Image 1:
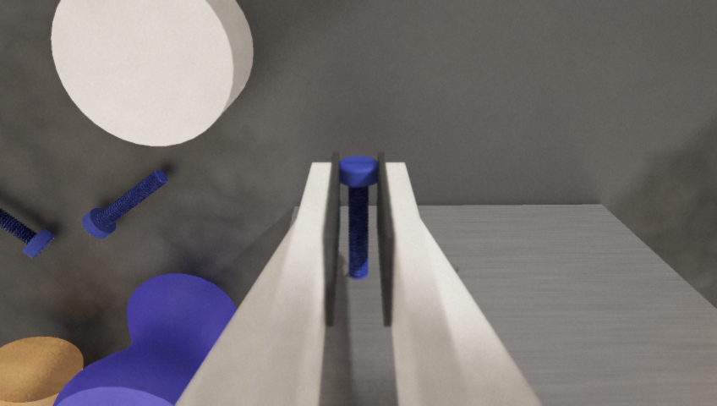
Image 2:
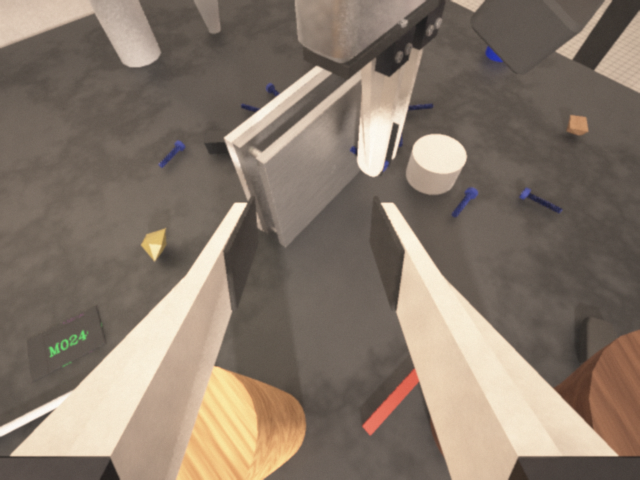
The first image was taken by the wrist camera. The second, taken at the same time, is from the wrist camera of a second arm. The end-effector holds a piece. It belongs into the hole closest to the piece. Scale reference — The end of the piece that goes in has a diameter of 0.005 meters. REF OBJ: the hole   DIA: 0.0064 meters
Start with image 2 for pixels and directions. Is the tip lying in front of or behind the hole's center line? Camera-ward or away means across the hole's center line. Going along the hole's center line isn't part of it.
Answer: in front
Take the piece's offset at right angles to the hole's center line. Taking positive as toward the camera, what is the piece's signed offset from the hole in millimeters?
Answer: +3.7 mm
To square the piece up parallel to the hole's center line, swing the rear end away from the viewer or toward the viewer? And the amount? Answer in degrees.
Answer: away, 0.8°
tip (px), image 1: (358, 274)
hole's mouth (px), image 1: (347, 269)
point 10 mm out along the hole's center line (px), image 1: (347, 235)
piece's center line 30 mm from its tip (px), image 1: (358, 163)
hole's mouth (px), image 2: (353, 148)
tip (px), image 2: (351, 148)
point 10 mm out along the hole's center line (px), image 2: (364, 154)
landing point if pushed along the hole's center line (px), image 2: (351, 148)
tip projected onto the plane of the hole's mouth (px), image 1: (358, 274)
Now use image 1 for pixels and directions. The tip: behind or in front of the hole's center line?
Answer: in front
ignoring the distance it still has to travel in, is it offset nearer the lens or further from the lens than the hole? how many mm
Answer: nearer the lens, 2.5 mm
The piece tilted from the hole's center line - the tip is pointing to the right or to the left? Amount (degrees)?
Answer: 0.0°
